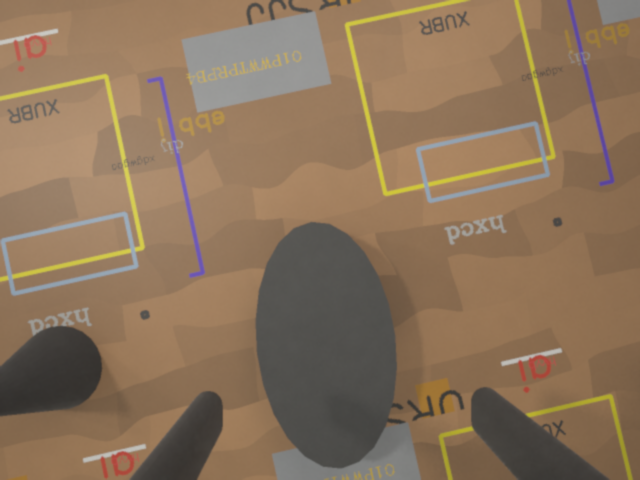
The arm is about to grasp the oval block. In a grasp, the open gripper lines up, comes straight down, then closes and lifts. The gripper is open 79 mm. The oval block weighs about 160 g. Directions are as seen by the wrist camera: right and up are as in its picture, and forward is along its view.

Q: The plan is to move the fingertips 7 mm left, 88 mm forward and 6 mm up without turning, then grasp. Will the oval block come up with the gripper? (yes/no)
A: yes

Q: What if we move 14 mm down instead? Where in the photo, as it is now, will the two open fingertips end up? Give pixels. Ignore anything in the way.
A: [223, 458] and [470, 454]

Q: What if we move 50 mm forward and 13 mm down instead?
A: [249, 397] and [429, 394]

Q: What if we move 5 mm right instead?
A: [238, 414] and [484, 410]

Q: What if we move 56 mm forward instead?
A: [252, 362] and [425, 360]
